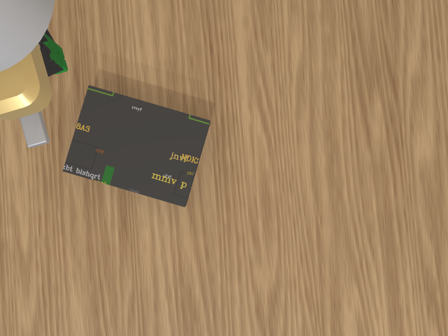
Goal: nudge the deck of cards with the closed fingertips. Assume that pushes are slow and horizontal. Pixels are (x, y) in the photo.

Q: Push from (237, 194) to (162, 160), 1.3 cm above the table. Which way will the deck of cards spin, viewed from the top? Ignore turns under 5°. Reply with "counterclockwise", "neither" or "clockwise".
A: neither
